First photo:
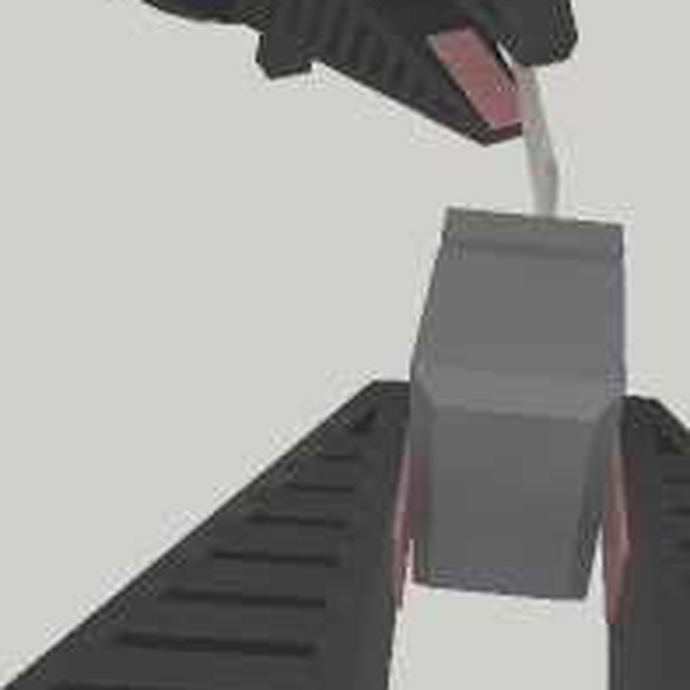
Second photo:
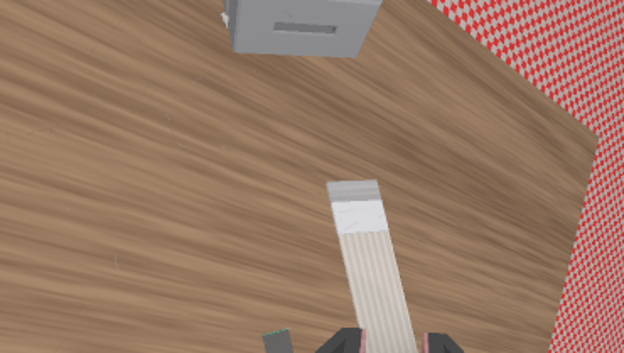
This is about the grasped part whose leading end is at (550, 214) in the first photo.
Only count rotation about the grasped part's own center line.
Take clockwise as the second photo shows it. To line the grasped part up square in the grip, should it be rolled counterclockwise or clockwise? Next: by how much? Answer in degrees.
17 deg counterclockwise
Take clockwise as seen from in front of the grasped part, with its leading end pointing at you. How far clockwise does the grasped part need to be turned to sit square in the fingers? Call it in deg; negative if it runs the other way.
17
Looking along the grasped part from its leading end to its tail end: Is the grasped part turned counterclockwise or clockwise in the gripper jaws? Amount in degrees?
17 deg counterclockwise
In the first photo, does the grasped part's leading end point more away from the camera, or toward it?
toward
